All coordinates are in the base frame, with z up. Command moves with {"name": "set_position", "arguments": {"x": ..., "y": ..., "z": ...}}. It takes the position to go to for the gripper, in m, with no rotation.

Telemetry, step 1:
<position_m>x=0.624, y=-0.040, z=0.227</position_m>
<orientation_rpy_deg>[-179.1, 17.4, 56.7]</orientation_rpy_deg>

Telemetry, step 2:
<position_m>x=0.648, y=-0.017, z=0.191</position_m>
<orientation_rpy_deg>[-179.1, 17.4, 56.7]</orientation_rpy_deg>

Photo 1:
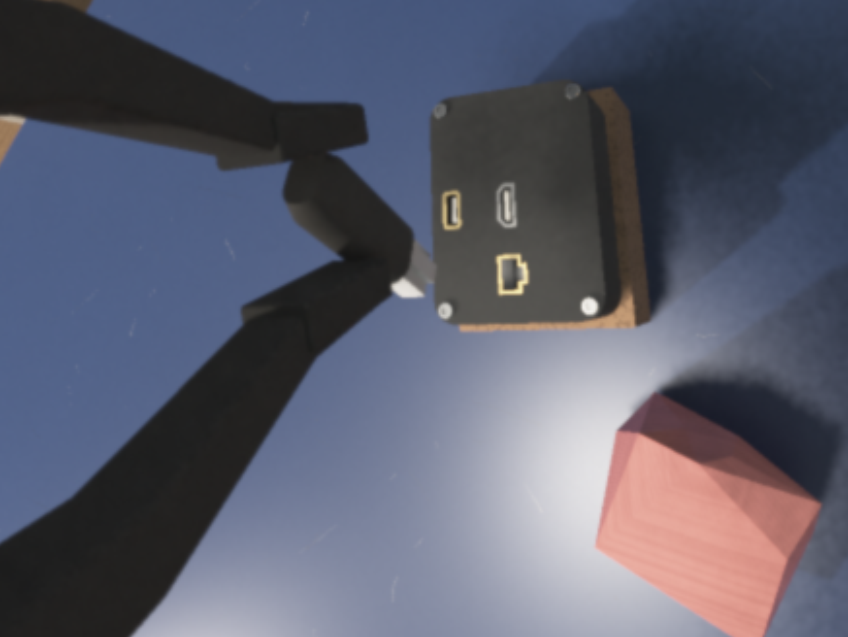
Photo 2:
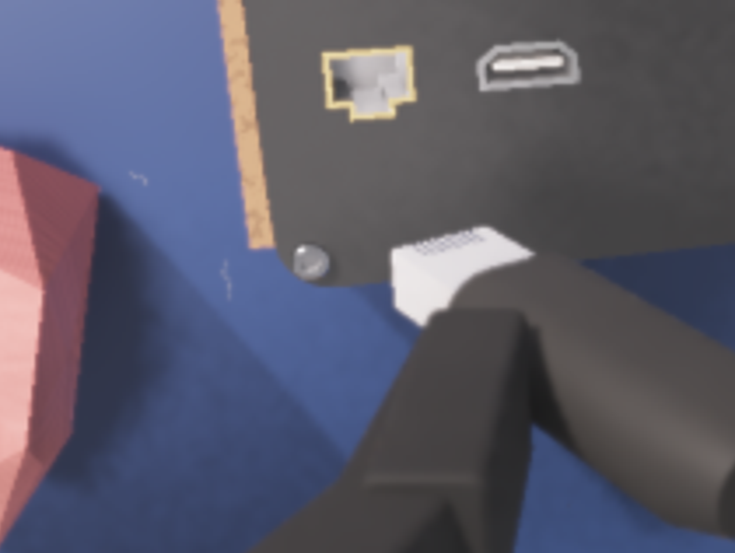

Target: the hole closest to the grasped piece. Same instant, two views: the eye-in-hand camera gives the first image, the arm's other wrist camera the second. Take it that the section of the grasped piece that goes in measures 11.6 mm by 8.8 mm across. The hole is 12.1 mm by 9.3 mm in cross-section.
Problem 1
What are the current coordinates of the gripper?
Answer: x=0.648, y=-0.017, z=0.191
